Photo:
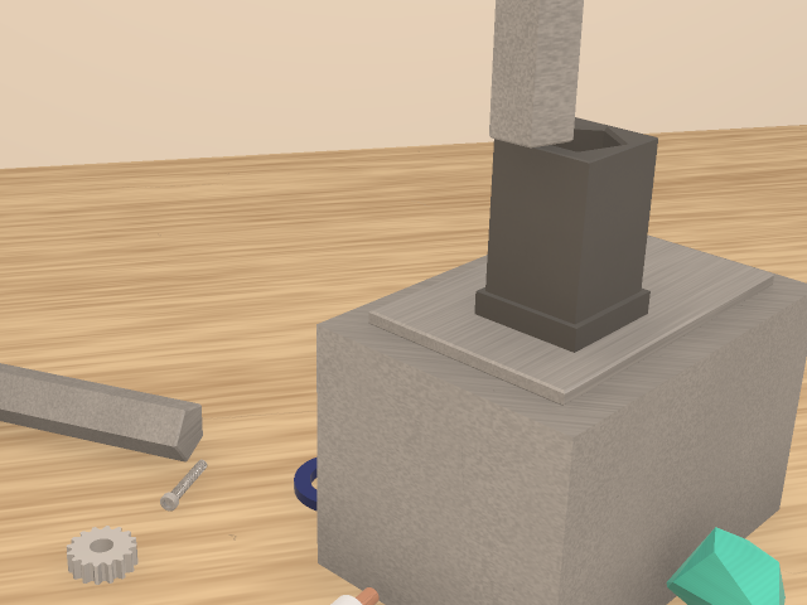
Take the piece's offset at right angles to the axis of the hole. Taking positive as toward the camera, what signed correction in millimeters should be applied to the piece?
-16.6 mm
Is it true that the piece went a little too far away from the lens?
No
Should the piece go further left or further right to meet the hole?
right
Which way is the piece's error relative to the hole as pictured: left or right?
Left
